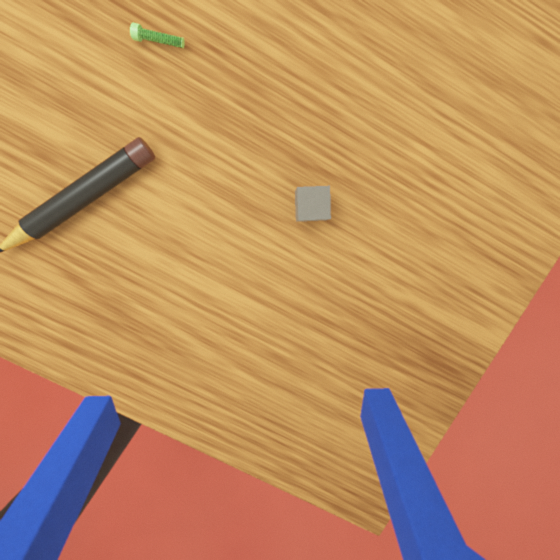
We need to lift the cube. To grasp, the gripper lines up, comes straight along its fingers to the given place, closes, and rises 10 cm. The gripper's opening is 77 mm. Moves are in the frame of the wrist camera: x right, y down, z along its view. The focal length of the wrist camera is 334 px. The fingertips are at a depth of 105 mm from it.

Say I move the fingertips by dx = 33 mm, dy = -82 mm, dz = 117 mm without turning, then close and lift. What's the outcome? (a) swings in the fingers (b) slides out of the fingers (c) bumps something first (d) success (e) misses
d

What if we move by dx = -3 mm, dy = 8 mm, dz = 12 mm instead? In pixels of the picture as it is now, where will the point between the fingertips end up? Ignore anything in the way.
[235, 415]

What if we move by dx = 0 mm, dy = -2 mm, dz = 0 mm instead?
[240, 401]

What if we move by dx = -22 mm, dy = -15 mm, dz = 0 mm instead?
[171, 359]

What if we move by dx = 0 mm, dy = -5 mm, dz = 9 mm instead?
[243, 383]
